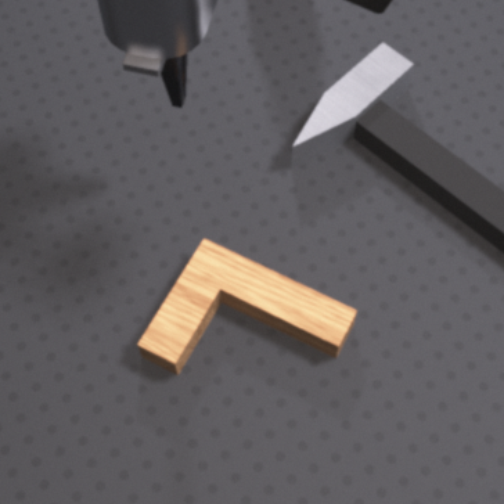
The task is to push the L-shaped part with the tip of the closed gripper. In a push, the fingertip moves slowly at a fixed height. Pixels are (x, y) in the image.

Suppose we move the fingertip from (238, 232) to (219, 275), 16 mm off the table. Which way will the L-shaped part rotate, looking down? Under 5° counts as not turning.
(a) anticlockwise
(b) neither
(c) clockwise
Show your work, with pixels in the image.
In the image, it goes mostly down.
The center of mass is at (239, 306).
The push's line passes left of the center of mass.
Pushing down, left of the center of mass, turns it counterclockwise.
Answer: a
